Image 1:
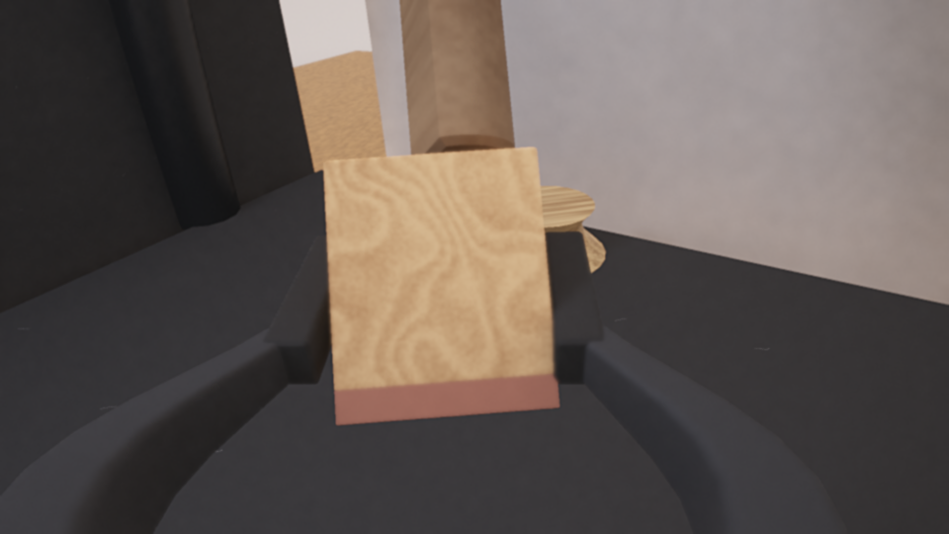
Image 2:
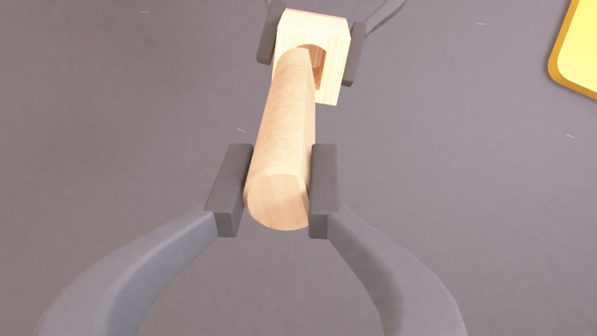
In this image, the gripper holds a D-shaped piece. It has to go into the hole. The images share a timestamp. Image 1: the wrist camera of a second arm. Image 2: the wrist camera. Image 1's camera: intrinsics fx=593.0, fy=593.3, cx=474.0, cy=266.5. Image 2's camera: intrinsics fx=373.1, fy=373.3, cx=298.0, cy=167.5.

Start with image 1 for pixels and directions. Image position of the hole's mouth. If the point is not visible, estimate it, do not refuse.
(435, 180)
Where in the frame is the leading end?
(457, 161)
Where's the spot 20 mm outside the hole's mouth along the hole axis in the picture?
(427, 64)
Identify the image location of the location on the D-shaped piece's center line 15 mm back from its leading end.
(450, 75)
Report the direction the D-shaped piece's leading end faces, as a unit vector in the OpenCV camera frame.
[0.09, 0.99, -0.12]
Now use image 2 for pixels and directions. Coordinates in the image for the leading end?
(299, 70)
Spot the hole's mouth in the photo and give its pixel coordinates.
(308, 68)
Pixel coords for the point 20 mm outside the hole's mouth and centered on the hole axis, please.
(306, 86)
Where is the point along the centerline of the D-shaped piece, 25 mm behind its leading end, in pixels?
(296, 94)
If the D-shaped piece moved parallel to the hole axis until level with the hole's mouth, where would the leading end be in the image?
(299, 67)
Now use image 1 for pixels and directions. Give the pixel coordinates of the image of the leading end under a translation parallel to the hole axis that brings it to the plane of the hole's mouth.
(458, 178)
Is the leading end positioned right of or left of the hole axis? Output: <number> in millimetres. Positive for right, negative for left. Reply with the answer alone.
4
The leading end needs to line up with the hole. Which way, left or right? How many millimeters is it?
Left, 4 mm
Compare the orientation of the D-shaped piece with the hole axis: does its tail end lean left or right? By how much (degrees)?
Left, 0.7°
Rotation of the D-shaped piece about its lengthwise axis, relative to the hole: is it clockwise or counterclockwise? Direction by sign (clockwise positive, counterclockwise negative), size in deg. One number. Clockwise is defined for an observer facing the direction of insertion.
-19.7
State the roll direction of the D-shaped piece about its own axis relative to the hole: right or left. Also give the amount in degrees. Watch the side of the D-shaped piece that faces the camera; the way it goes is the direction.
Right, 19.7°
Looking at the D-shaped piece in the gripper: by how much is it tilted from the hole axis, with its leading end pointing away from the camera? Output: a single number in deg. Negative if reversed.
-0.6
